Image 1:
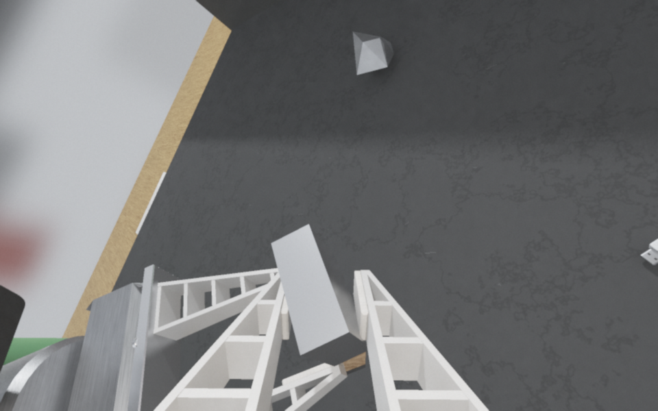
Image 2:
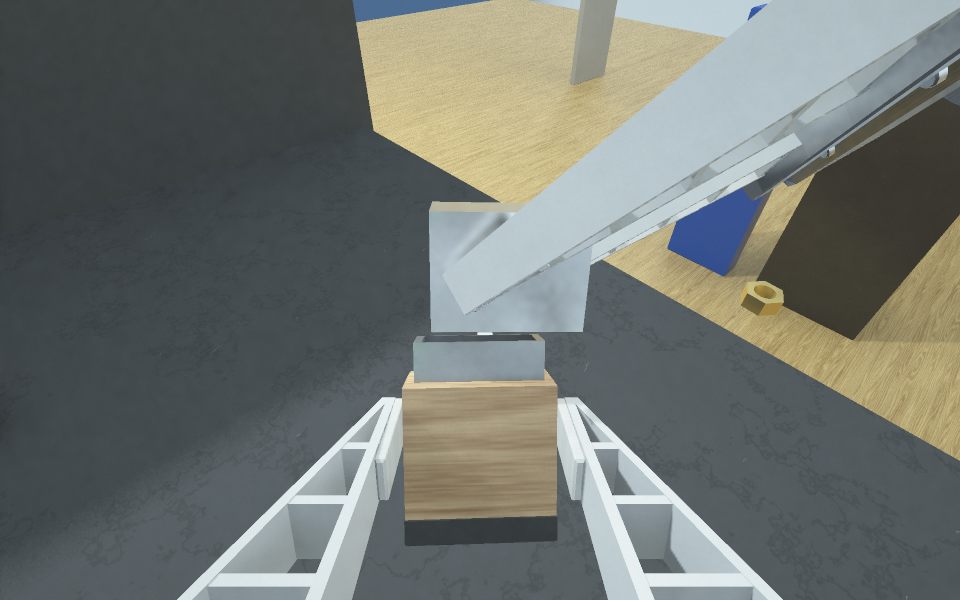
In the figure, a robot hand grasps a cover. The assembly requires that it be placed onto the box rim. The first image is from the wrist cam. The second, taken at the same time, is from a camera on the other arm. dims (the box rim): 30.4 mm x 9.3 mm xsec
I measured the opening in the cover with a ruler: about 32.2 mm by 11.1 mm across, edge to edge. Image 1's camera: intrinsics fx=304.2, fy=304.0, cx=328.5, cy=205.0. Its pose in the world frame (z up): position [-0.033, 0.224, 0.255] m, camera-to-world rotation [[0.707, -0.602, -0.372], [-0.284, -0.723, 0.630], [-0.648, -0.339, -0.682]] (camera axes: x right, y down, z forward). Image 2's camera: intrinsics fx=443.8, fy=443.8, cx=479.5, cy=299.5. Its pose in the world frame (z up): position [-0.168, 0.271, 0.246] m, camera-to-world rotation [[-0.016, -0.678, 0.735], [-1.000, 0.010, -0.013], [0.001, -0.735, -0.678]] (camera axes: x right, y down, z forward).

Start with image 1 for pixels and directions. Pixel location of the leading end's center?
[335, 306]

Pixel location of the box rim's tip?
[330, 295]

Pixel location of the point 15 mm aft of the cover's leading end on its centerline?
[320, 294]

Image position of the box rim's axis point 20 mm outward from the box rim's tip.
[325, 270]

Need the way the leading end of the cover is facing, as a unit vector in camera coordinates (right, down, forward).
[0.33, 0.52, 0.79]

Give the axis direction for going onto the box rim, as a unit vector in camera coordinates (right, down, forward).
[0.08, 0.64, 0.77]

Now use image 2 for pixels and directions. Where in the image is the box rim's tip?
[478, 338]

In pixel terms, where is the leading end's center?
[504, 321]

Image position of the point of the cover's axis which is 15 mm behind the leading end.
[507, 261]

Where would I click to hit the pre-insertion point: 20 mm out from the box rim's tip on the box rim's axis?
[477, 254]

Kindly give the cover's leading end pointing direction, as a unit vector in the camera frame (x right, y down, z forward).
[-0.02, 0.94, 0.35]

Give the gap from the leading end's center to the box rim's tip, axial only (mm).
4.0

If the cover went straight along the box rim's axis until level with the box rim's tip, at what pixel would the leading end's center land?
[504, 337]

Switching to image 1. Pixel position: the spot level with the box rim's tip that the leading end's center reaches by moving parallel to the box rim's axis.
[336, 311]

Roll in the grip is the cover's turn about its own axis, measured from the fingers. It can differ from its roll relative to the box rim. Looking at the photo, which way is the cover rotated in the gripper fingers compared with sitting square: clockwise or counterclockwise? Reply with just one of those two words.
counterclockwise

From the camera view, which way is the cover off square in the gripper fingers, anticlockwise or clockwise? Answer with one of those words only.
anticlockwise

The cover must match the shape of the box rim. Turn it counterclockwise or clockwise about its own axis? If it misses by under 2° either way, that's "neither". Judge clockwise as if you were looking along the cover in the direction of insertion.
neither

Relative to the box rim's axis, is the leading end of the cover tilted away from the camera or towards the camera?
Away

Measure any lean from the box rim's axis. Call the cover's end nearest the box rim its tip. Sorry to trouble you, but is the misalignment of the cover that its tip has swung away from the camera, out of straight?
Yes

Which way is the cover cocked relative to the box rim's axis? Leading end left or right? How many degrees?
15.2° right

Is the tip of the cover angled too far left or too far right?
Too far right

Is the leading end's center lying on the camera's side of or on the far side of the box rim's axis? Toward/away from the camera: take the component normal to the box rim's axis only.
Camera's side

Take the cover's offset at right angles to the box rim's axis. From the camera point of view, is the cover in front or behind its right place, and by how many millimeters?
In front, 6.2 mm
